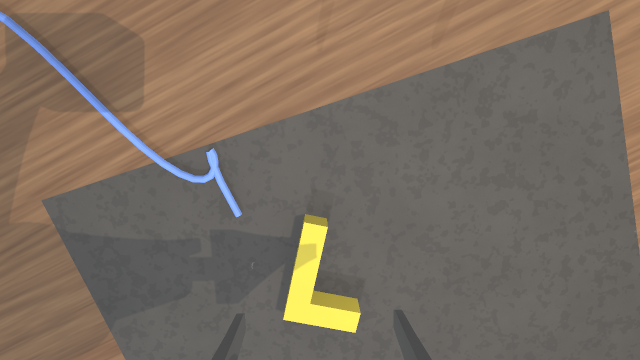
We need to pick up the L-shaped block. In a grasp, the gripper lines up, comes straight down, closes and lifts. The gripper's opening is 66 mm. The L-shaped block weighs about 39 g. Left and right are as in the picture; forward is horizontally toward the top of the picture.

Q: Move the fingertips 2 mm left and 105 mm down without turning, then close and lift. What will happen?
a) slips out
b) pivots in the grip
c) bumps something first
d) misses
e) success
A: e

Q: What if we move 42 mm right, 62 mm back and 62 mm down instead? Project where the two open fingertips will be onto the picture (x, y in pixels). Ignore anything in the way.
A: (332, 343) and (429, 340)

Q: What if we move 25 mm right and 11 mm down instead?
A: (302, 305) and (439, 302)

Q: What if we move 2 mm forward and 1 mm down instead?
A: (245, 315) and (392, 311)

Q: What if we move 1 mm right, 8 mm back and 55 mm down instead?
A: (267, 275) and (373, 273)

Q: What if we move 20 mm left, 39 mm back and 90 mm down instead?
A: (247, 289) and (335, 287)

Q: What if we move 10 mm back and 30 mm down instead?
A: (258, 301) and (379, 298)
